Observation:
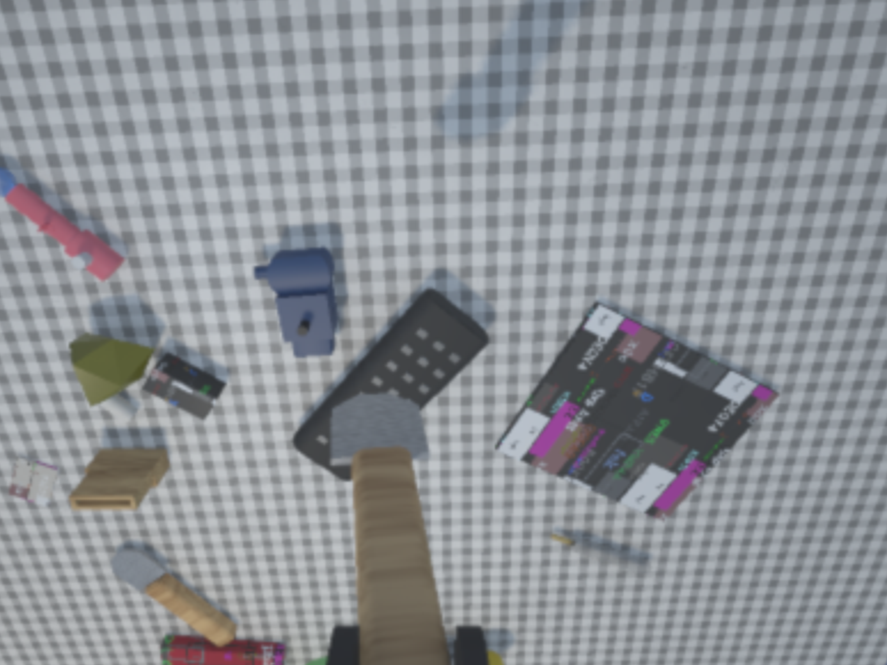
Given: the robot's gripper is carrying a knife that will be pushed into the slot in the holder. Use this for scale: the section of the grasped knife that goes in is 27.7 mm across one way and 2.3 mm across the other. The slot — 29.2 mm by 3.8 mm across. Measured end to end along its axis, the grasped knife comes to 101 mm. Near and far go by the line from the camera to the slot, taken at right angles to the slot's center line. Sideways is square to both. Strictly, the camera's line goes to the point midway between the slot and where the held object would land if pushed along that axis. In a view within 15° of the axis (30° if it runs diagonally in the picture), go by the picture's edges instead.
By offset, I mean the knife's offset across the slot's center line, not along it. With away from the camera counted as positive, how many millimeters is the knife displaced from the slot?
-173.1 mm
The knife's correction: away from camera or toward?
Away from the camera.
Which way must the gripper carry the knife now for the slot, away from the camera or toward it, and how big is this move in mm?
Away from the camera, 173.1 mm.
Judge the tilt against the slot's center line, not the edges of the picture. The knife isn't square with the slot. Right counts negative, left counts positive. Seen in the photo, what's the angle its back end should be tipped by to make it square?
7°
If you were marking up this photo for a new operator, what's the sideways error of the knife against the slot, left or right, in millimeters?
Right, 76.4 mm
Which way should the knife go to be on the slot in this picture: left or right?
left
